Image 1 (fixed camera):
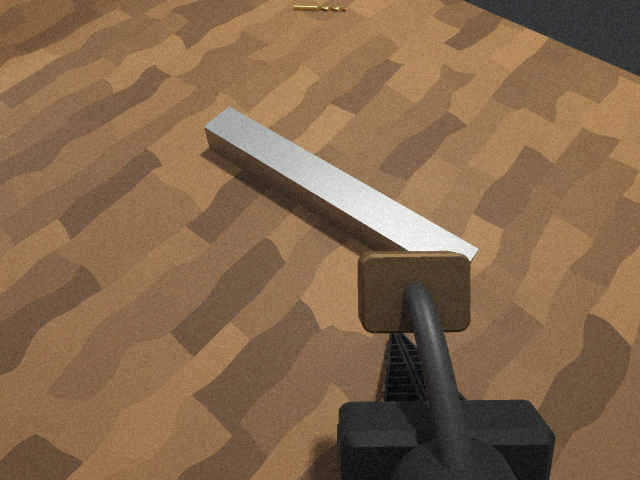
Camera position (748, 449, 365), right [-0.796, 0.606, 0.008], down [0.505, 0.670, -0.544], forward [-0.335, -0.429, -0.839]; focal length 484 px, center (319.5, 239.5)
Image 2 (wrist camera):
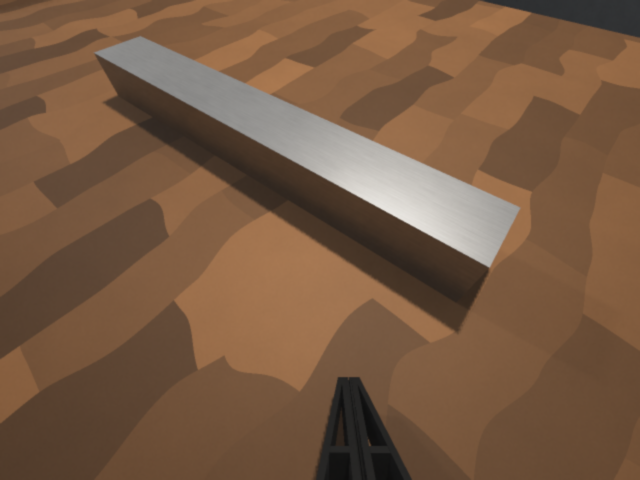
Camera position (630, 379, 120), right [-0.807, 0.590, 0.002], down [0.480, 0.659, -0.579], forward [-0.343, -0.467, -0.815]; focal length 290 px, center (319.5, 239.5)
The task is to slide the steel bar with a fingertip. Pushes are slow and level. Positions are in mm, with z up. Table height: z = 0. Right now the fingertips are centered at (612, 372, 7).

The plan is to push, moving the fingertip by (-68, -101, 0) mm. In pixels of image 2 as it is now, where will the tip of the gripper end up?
(328, 160)

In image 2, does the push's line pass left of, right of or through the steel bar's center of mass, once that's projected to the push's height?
Right of it

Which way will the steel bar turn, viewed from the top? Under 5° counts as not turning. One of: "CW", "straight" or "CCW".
CCW

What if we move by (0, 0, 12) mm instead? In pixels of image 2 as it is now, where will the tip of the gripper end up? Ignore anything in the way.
(351, 381)

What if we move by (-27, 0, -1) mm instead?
(403, 341)
